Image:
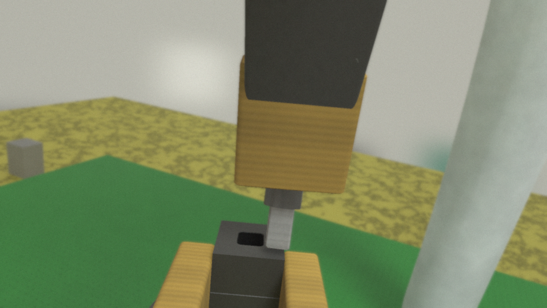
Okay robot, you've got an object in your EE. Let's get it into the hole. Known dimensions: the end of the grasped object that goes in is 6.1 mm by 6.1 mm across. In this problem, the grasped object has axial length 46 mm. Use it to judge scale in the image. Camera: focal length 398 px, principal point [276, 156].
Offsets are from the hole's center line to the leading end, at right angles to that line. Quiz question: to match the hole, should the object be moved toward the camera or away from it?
Away from it
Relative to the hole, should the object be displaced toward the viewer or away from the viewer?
Away from the viewer
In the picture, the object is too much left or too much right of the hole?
Too much right
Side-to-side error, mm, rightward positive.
7.1 mm
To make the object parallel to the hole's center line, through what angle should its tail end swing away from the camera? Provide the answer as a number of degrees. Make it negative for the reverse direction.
-15.8
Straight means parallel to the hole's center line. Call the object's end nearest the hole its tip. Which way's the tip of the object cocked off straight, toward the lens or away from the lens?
Toward
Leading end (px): [276, 245]
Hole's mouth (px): [250, 238]
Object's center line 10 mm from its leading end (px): [281, 207]
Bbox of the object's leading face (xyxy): [264, 241, 289, 250]
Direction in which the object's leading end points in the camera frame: [-0.13, 0.99, 0.03]
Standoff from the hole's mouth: 1.7 mm
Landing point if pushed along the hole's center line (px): [276, 251]
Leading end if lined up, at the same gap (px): [251, 233]
